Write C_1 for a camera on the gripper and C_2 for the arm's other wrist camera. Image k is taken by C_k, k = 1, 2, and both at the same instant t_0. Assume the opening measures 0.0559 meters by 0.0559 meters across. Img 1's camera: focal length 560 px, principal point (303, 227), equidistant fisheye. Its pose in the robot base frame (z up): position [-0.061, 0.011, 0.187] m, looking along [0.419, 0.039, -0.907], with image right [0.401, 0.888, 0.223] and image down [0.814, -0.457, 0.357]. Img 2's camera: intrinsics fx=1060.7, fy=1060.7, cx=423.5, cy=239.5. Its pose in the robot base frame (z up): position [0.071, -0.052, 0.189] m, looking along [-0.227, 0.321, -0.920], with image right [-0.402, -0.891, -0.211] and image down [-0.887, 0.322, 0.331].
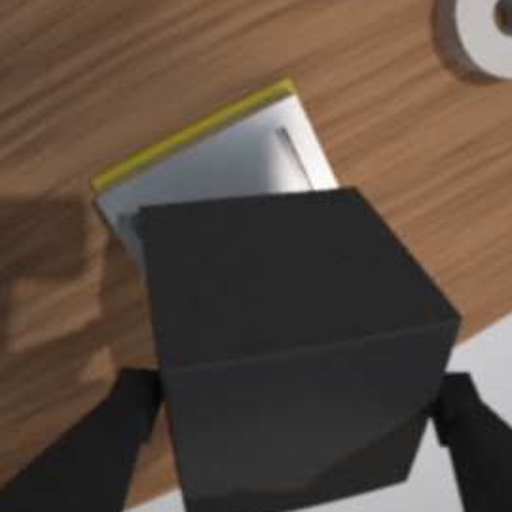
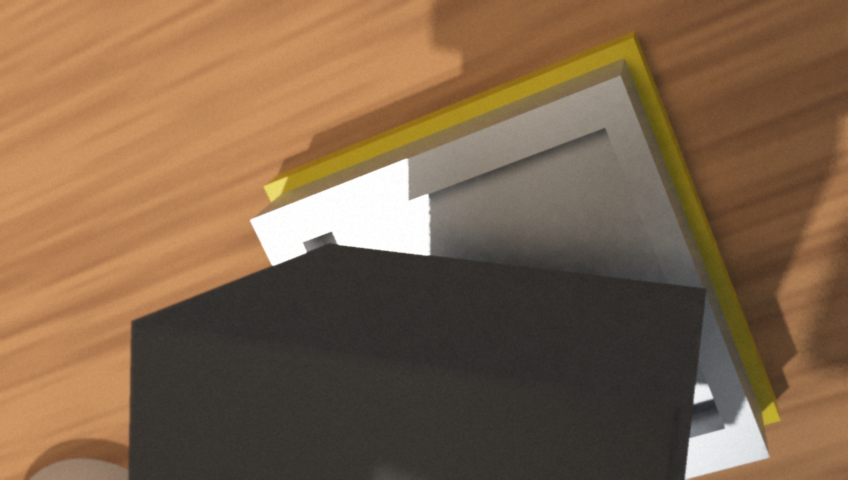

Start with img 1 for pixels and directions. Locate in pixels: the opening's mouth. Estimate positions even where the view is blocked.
(242, 243)
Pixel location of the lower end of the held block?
(249, 283)
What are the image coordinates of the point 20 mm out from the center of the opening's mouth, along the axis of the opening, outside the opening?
(251, 269)
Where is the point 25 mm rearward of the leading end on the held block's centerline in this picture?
(274, 348)
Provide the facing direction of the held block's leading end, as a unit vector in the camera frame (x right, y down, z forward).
[-0.30, -0.51, 0.80]
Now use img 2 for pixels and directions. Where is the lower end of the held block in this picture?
(494, 446)
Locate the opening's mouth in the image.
(510, 334)
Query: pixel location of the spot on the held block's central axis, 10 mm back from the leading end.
(477, 470)
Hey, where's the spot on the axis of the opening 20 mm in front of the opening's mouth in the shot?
(492, 387)
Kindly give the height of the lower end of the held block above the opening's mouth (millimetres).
33
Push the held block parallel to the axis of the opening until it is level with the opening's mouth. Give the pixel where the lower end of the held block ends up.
(523, 347)
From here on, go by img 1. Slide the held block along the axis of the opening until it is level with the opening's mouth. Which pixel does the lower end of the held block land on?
(234, 236)
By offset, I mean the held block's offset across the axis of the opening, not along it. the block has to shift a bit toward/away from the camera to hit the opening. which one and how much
away, 3 mm
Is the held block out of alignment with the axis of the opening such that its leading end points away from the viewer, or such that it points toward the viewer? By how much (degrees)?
11° toward
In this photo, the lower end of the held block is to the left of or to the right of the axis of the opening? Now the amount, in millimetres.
2 mm left
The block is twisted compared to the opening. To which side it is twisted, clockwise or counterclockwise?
Clockwise
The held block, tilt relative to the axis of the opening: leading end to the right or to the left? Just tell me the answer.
Left
